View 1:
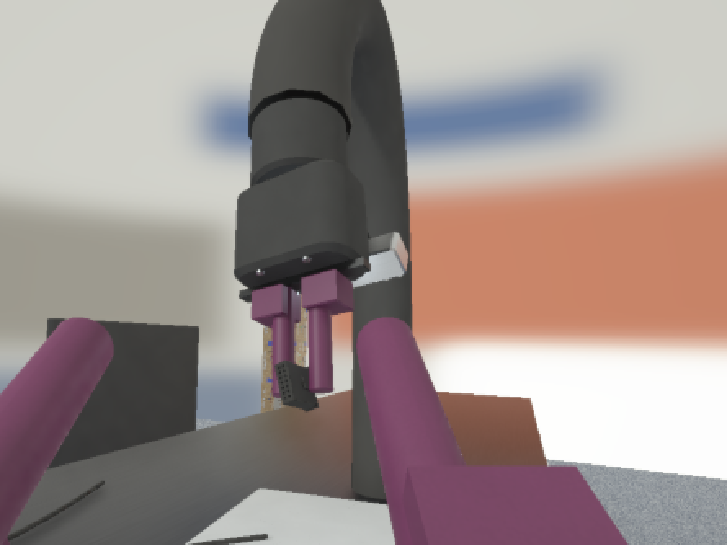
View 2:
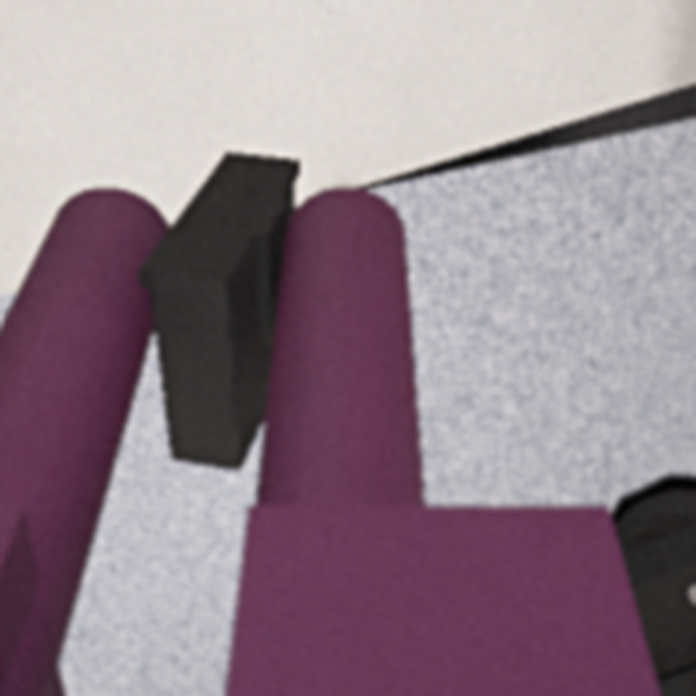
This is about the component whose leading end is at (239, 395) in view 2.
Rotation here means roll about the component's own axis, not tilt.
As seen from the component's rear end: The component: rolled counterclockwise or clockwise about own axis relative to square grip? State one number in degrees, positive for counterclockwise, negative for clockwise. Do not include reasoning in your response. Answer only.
-13

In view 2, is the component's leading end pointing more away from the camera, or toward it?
Away

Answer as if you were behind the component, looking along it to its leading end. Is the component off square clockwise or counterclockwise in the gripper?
Clockwise
